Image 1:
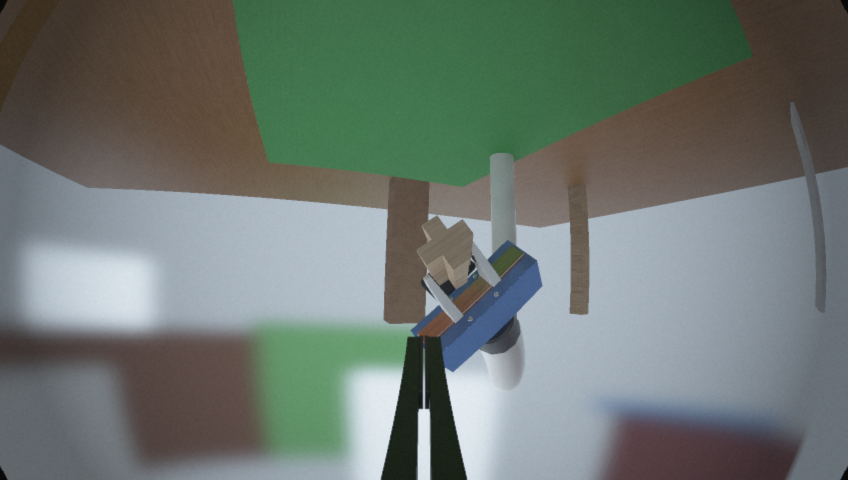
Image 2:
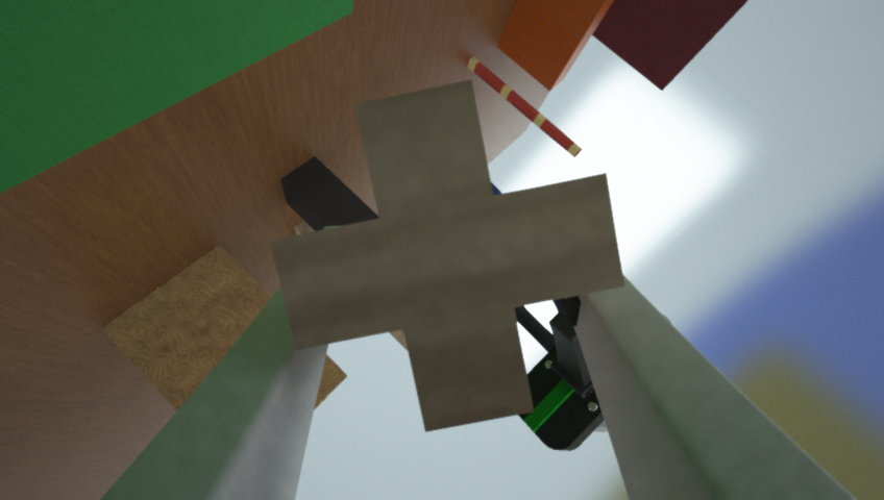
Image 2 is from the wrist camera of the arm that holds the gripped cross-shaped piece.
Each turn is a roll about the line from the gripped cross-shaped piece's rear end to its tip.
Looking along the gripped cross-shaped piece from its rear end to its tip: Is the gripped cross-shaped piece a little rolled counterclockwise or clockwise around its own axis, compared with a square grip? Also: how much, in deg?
9 degrees counterclockwise
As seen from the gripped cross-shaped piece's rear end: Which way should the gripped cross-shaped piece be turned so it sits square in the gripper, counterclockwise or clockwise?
Clockwise
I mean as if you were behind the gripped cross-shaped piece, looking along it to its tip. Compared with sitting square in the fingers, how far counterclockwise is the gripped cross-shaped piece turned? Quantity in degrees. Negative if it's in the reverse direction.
+9
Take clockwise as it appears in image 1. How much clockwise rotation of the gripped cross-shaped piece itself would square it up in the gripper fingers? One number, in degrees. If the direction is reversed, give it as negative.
-9
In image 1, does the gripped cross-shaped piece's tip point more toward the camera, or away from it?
Toward
